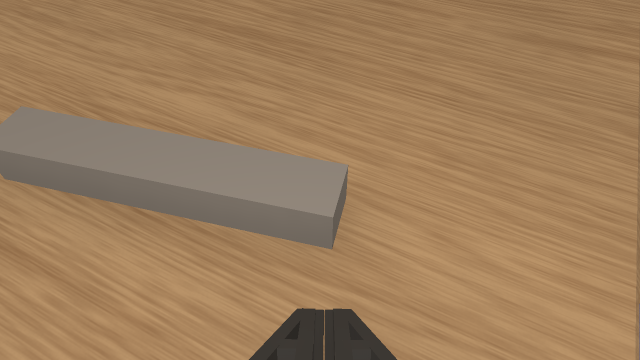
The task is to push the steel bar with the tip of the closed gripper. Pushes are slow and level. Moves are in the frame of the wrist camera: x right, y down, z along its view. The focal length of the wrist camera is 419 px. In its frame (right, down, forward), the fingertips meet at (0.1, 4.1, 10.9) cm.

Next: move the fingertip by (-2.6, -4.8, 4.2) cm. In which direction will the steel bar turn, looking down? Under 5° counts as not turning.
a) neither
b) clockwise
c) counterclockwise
c
